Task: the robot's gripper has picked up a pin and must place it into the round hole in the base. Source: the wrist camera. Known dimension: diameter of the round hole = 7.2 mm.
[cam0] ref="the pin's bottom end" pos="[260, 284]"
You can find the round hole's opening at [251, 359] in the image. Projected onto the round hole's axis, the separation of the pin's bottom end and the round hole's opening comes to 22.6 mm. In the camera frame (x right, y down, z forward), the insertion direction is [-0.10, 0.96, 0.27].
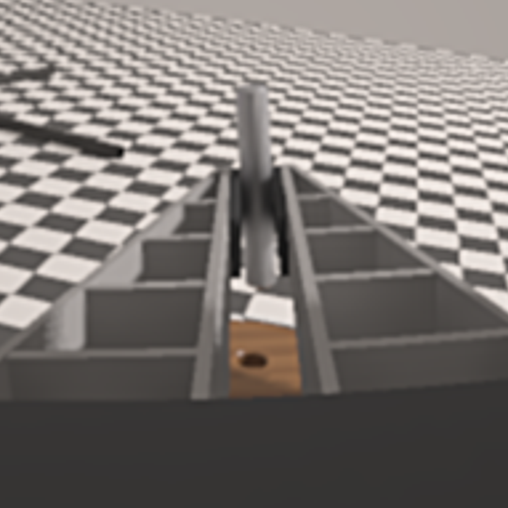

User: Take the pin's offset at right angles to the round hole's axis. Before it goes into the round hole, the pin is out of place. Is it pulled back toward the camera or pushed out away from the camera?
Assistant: Pulled back
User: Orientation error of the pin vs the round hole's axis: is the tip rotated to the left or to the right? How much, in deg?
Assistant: Right, 9 deg
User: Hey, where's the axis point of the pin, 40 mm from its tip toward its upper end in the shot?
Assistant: [252, 96]
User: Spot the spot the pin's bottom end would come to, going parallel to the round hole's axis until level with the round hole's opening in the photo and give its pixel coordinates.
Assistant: [248, 375]
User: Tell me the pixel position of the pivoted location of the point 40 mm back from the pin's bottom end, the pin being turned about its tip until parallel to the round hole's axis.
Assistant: [284, 98]
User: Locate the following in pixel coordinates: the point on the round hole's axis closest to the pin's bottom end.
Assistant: [263, 270]
